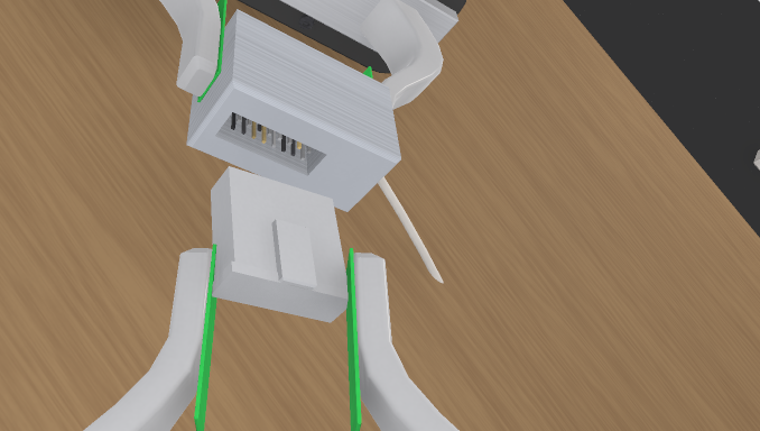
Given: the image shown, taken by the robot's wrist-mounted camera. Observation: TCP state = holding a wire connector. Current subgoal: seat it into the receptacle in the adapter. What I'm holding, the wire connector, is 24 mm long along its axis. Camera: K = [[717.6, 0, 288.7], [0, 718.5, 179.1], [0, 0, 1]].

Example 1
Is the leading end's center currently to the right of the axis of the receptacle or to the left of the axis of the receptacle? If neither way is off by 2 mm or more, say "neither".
neither
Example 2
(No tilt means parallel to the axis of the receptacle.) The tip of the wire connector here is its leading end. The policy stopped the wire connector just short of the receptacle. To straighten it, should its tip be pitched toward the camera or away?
Its tip should be pitched away from the camera.
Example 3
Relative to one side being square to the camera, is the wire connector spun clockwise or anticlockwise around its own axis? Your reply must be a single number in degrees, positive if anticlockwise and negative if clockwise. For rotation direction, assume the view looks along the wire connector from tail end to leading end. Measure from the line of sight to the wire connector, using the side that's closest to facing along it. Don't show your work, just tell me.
-34
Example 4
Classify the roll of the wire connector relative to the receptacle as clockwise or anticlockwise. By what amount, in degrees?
1° anticlockwise
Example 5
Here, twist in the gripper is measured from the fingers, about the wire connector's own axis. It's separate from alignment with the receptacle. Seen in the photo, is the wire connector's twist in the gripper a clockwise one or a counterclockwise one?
It's a clockwise twist.
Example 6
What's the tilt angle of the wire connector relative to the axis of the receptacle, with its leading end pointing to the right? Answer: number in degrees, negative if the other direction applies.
-5
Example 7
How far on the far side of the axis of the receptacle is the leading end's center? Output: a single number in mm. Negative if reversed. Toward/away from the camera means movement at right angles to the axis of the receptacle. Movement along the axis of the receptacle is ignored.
-3
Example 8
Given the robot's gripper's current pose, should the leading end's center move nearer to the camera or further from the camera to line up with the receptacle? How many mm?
3 mm further
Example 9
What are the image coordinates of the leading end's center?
[272, 193]
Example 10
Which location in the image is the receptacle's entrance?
[271, 145]
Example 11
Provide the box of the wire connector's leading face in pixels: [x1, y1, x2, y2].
[210, 164, 332, 219]
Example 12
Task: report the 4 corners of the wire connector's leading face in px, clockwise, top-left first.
[228, 164], [332, 197], [312, 219], [210, 189]
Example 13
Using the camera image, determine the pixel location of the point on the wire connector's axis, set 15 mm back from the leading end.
[279, 257]
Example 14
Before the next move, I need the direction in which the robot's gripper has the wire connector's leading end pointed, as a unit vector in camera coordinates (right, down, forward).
[-0.10, -0.75, 0.65]
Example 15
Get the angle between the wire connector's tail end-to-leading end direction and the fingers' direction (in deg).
7
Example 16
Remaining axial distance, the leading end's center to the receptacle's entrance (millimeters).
17 mm
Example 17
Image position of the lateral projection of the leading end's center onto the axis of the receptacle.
[271, 204]
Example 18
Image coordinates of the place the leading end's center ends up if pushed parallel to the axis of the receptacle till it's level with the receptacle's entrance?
[272, 134]
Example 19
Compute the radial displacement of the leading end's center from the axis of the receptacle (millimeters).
3
